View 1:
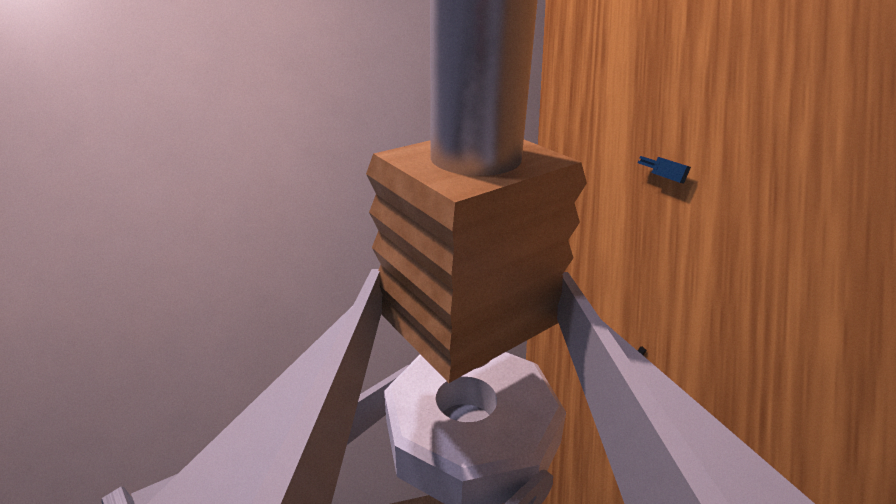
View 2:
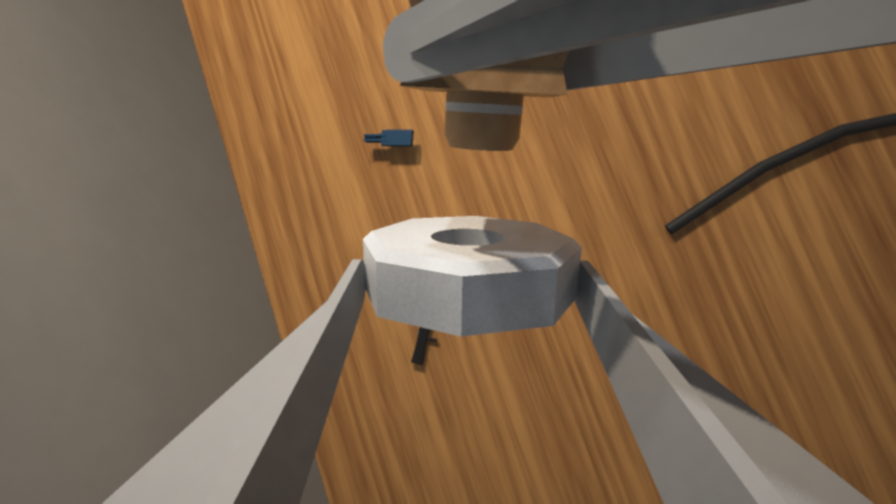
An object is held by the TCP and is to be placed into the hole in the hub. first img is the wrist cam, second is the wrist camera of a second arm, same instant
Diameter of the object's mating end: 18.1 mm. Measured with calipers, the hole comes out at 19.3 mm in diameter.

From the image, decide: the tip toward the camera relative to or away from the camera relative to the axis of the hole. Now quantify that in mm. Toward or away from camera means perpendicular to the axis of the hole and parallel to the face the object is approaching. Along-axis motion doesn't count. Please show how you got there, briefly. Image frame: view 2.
View 2: tip at [480, 147], hole at [467, 236]
View 1: tip at [466, 349], hole at [466, 398]
Let g be the gap along the axis, d the offset away from view 2's camera, and s the offset to the right in view 2
s ≈ 2.7 mm
In view 2 it looks 21.5 mm out along the axis: 0.97 g + 0.23 d = 21.5
In view 1 it looks -0.4 mm across the axis (right is positive): 0.73 d + 0.68 s = -0.4
Solving: g = 22.9 mm, d = -3.1 mm
=> toward, 3.1 mm

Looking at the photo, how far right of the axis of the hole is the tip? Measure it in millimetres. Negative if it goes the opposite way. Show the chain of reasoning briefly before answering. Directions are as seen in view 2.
Tip at [480, 147], hole at [467, 236]
Gap along the axis ≈ 22.8 mm
Pushed straight in, it lands at [478, 239]
Its miss has a component of 10.6 px right
Scale that way ≈ 3.91 px/mm
Offset = 10.6 / 3.91 = 2.7 mm
=> 2.7

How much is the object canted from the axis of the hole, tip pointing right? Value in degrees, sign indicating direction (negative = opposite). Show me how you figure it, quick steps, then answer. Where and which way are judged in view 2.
Tip at [480, 147]
10 mm back along its center line: [484, 104]
If it were straight, that would be at [482, 104]
The difference has a component of 1.9 px right
At about 4.26 px/mm, that's 1.9 / 4.26 = 0.4 mm
Its tail end leans asin(0.4 / 10) = 2° that way, so its tip points left
=> -2
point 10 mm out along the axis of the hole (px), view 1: [467, 374]
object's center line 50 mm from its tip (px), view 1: [474, 188]
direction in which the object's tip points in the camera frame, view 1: [-0.01, 0.85, 0.53]
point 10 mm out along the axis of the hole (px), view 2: [468, 198]
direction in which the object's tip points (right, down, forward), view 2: [-0.05, 0.96, 0.29]
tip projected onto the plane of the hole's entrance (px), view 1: [464, 407]
